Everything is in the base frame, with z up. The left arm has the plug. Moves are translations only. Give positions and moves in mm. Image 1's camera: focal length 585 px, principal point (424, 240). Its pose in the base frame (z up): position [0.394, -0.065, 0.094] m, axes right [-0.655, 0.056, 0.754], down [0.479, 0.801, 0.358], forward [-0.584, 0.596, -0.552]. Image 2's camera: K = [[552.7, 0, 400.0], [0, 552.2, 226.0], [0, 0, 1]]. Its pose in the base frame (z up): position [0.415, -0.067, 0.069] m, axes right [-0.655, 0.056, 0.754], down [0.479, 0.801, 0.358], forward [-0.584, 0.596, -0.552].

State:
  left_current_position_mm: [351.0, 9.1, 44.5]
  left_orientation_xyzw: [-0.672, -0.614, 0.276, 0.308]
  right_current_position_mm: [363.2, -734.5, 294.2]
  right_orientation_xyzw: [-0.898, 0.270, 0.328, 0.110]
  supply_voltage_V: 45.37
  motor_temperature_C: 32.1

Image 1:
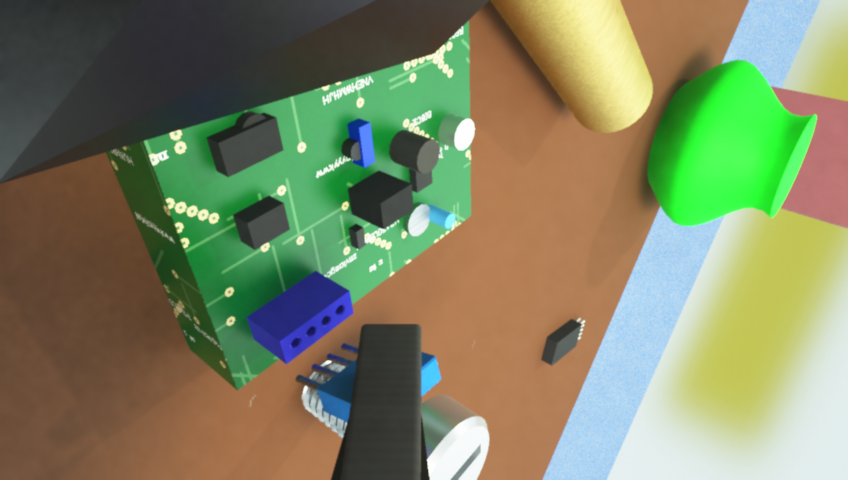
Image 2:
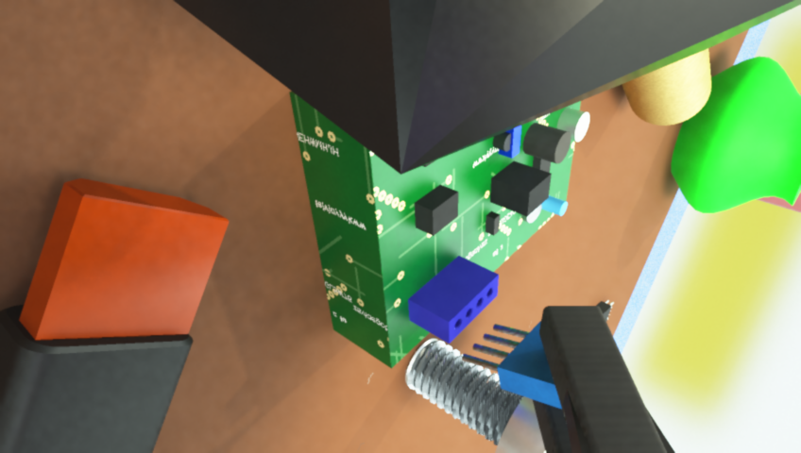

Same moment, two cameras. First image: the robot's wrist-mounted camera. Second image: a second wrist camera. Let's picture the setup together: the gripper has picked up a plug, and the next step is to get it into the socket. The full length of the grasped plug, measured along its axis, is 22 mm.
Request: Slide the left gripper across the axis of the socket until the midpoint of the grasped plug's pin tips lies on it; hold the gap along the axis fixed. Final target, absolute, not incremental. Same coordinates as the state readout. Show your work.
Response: Now at [351.0, 9.1, 44.5]
Move by [-3.2, -4.1, 0.0]
x: 351.0 - 3.2 = 347.8
y: 9.1 - 4.1 = 5.0
z: 44.5 + 0.0 = 44.5
Answer: [347.8, 5.0, 44.5]

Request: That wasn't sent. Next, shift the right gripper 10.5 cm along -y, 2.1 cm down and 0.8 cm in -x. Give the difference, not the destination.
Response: [-8.0, -105.0, -21.0]
